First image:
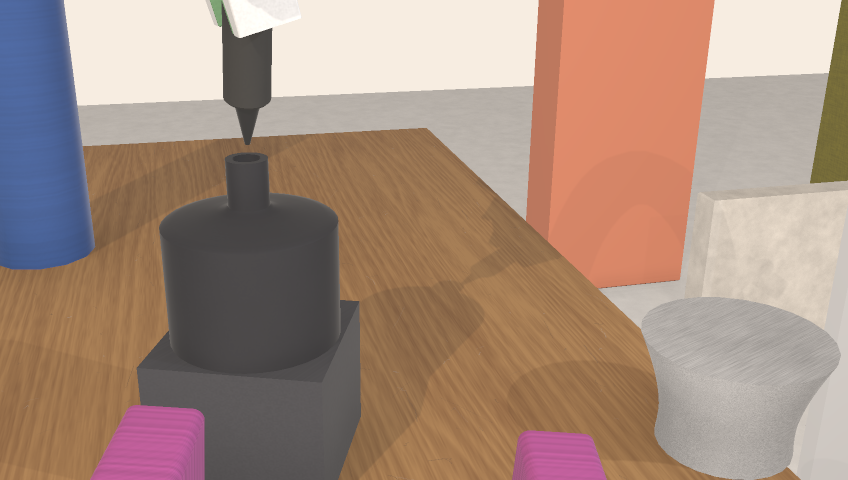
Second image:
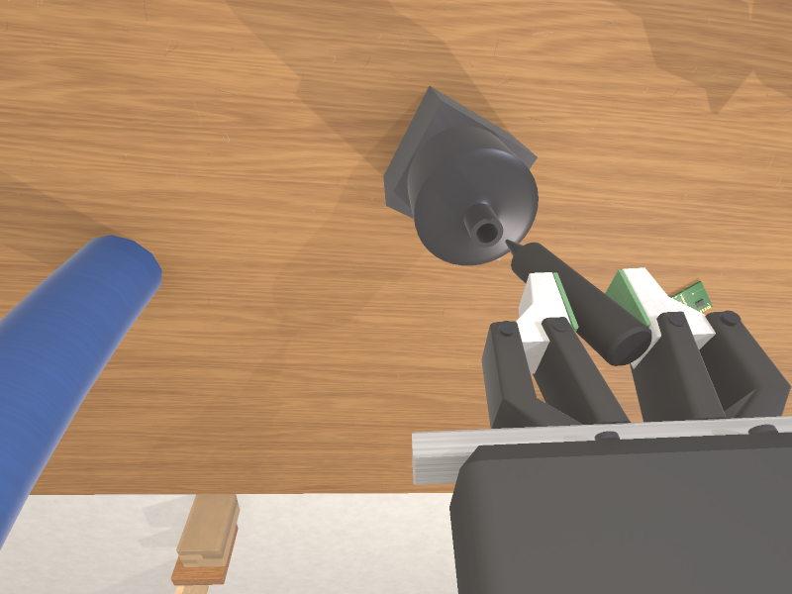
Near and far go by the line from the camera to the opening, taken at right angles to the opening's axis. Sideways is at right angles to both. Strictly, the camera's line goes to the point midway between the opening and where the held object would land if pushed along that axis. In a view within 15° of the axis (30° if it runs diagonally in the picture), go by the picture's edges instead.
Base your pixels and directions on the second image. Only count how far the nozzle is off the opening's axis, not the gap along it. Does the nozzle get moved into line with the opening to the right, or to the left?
left

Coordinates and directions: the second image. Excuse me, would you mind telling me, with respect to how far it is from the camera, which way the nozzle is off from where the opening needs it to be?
Too far from the camera

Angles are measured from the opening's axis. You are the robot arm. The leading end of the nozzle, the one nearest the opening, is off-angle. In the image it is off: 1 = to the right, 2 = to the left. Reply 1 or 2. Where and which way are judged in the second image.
2

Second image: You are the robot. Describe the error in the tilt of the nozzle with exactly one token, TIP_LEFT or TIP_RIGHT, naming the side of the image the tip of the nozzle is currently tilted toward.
TIP_LEFT
